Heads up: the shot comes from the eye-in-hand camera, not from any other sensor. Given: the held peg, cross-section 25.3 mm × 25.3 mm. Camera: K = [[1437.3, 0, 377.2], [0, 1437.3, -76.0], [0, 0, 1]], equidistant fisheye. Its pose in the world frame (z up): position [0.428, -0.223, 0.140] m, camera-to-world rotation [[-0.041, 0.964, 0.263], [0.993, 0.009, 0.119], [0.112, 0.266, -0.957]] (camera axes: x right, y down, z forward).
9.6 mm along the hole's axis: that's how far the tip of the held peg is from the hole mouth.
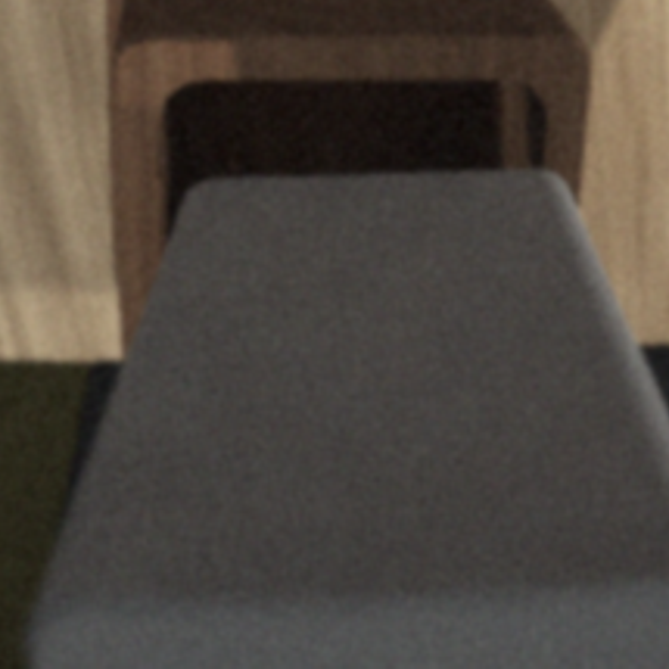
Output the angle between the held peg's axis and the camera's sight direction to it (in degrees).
24.7°
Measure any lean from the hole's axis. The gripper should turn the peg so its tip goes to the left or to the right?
So the tip goes to the left.
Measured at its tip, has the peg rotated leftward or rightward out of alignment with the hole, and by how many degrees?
Rightward, 4.3°
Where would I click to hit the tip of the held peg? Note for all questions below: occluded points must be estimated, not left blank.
(381, 349)
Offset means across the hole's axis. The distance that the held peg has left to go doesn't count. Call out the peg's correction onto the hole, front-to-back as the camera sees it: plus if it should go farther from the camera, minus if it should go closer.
-2.3 mm
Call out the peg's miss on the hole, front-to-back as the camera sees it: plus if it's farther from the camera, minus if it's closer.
+2.3 mm
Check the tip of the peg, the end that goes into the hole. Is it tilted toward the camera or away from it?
Away from it
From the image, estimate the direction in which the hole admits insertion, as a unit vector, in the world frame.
[0.00, 0.00, -1.00]
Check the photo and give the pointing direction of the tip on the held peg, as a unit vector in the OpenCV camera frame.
[-0.01, -0.13, 0.99]
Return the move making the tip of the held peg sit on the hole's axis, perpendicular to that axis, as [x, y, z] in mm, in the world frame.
[-2.1, -1.2, 0.0]
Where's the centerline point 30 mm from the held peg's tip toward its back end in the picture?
(388, 601)
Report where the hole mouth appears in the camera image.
(350, 255)
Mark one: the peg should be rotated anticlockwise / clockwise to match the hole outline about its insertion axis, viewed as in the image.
clockwise
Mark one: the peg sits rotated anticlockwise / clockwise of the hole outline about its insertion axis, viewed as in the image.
anticlockwise
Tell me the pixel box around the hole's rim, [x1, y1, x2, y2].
[156, 78, 551, 412]
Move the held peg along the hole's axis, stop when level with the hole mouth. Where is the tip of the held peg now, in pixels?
(365, 280)
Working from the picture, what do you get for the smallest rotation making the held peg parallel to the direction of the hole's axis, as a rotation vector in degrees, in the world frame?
[-6, 8, 0]
